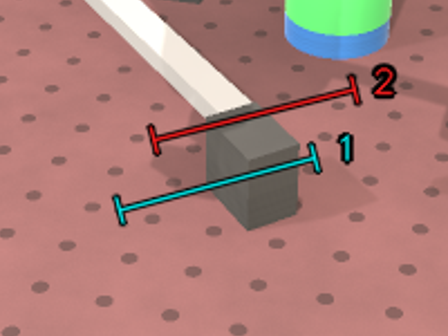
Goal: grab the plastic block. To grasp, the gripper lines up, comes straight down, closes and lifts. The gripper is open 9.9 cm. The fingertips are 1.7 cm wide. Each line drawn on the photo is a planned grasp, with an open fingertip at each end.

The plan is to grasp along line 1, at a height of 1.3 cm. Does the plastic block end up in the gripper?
Yes.
